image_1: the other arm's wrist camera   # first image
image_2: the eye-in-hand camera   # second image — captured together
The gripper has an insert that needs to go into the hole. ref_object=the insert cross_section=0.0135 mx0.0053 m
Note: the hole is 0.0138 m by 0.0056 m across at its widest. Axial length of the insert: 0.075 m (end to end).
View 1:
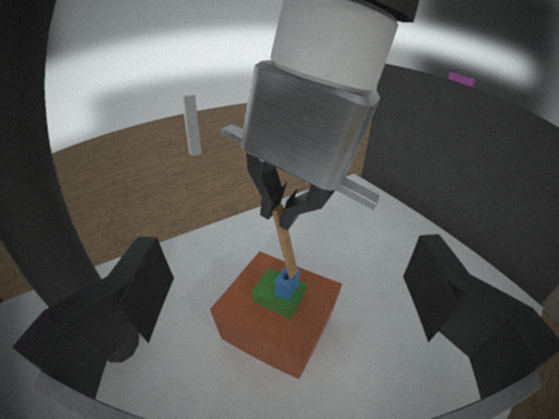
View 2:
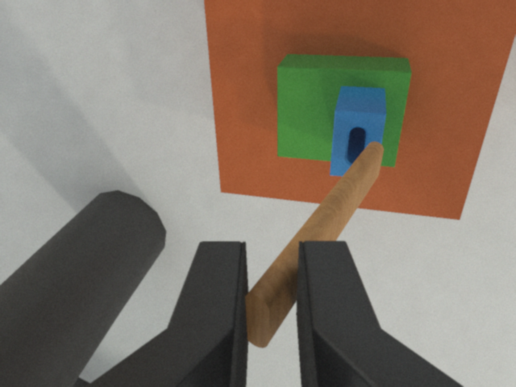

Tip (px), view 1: [293, 273]
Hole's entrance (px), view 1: [288, 274]
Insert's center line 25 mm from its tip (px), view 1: [288, 254]
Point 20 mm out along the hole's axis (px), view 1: [289, 261]
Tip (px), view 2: [373, 161]
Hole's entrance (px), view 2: [356, 146]
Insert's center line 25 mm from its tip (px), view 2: [347, 196]
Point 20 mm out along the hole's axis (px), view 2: [353, 175]
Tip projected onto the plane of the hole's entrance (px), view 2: [373, 151]
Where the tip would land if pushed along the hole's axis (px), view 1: [292, 277]
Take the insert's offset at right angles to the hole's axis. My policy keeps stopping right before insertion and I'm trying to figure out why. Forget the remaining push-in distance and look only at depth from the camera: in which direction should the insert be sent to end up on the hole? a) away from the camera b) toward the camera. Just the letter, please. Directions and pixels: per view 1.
a
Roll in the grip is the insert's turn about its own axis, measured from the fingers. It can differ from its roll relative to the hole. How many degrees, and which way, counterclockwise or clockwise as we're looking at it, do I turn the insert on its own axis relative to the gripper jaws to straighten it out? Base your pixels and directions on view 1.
2.7 degrees counterclockwise
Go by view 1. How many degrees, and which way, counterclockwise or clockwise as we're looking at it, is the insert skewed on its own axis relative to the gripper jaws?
2.7 degrees clockwise
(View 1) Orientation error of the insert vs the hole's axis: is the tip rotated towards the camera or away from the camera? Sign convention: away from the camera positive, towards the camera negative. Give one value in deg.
-7.2
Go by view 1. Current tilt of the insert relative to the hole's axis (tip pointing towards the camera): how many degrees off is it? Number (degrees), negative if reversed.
7.2
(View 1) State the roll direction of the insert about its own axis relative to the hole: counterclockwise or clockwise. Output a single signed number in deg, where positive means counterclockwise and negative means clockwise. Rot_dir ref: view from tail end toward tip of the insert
-2.0
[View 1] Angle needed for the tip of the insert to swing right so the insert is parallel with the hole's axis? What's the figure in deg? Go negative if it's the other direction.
-13.9
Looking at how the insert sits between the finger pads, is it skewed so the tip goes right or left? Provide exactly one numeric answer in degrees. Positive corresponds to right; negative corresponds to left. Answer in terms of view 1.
28.4
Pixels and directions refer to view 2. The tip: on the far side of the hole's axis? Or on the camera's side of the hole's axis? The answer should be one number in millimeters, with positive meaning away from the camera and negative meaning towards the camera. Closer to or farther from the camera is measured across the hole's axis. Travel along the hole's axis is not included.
1.5
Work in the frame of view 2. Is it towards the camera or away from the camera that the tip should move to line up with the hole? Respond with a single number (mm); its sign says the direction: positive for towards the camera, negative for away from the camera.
1.5
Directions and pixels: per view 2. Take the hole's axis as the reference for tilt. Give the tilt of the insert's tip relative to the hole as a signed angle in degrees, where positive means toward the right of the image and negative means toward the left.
+15.5°
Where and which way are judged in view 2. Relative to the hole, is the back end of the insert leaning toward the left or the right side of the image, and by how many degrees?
Toward the left side, 15.5 degrees
